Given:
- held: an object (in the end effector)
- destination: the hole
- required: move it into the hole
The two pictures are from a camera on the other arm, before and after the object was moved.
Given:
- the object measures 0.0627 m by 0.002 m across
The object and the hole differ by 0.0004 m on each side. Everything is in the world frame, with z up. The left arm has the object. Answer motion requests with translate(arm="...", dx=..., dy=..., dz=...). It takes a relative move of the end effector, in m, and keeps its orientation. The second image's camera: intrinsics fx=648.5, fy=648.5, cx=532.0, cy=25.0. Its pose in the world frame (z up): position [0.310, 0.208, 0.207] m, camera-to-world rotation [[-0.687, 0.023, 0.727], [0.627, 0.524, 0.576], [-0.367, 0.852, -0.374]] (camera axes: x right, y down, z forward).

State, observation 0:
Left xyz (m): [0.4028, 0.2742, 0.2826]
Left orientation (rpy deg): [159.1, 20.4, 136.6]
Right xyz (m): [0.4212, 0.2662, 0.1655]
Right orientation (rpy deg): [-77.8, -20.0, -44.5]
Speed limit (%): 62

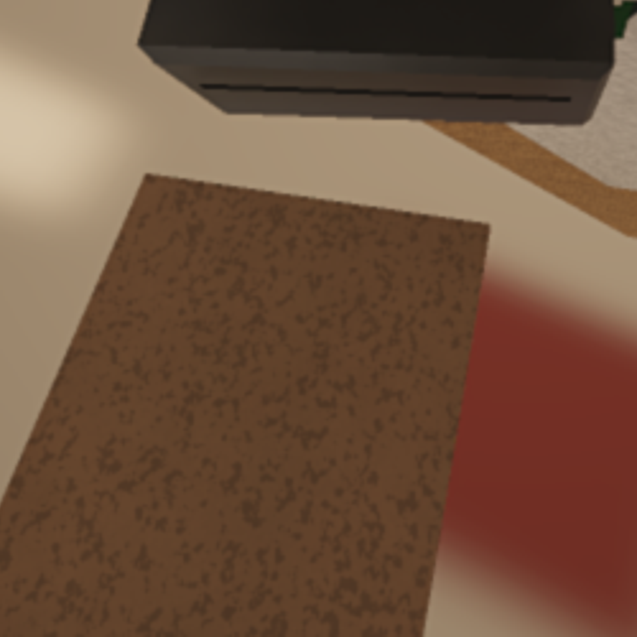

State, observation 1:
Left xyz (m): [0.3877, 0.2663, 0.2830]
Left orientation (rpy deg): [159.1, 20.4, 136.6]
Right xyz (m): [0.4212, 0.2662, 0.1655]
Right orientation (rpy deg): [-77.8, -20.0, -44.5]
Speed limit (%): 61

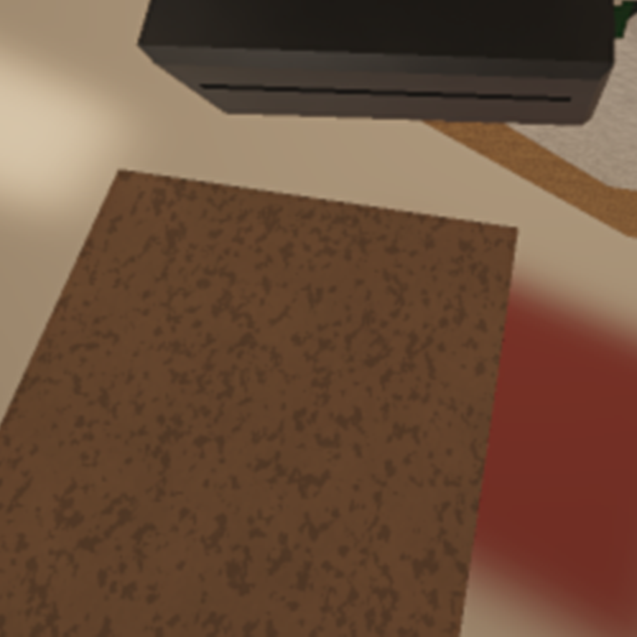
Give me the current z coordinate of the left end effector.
0.2830 m

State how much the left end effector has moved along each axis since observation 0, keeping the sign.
[-0.0151, -0.0079, 0.0004]
